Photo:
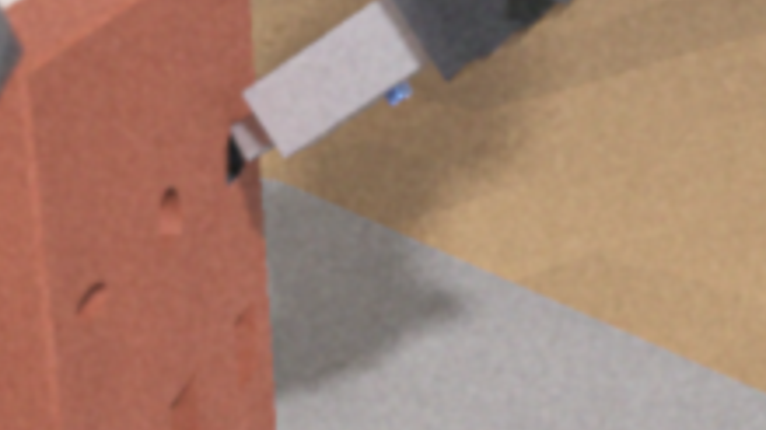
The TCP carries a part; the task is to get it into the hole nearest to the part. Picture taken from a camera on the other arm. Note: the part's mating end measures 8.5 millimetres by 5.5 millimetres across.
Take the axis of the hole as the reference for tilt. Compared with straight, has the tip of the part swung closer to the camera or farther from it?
farther
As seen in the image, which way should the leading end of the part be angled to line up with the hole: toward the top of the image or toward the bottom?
top
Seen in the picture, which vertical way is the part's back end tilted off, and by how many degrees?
Up, 33°
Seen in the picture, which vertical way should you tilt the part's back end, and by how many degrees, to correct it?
Down, 33°
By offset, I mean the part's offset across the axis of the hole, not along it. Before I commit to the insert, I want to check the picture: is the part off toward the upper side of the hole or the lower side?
It's off toward the upper side in the picture.
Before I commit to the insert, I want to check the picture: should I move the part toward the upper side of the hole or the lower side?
Move it toward the lower side in the picture.
